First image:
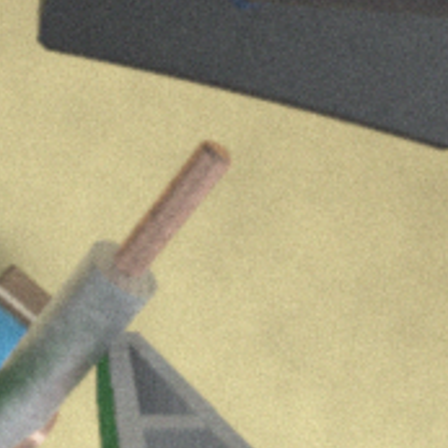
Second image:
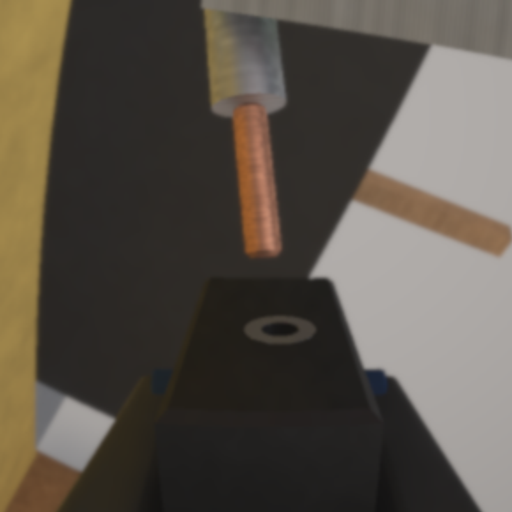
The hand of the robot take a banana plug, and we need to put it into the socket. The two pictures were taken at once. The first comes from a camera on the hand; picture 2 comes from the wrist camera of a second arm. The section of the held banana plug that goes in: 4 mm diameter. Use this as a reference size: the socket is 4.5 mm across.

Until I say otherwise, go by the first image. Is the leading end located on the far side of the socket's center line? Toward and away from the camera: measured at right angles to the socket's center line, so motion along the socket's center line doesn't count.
Yes

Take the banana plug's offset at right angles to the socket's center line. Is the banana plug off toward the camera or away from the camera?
away from the camera

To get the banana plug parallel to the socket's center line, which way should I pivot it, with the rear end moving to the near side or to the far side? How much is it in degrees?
1.0° to the near side

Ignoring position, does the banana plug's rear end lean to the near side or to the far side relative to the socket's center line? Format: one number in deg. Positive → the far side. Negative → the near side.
1.0

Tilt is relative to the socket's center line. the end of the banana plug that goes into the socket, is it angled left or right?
right

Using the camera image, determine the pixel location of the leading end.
(219, 149)

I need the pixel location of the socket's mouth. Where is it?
(248, 75)

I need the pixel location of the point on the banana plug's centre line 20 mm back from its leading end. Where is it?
(115, 280)

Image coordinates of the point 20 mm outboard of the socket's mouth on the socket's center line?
(192, 248)

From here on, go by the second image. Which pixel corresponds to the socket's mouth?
(280, 329)

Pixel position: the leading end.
(264, 256)

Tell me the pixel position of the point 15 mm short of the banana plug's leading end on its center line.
(251, 129)

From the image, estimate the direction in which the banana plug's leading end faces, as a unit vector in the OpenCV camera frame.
[0.10, 0.95, -0.29]

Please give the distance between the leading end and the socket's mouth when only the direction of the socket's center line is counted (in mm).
9.0

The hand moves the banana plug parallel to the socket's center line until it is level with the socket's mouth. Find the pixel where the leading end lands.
(264, 329)

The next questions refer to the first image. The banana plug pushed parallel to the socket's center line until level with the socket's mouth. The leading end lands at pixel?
(245, 69)

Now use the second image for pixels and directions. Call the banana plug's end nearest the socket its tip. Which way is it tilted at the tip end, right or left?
right

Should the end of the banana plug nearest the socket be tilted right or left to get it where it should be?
left
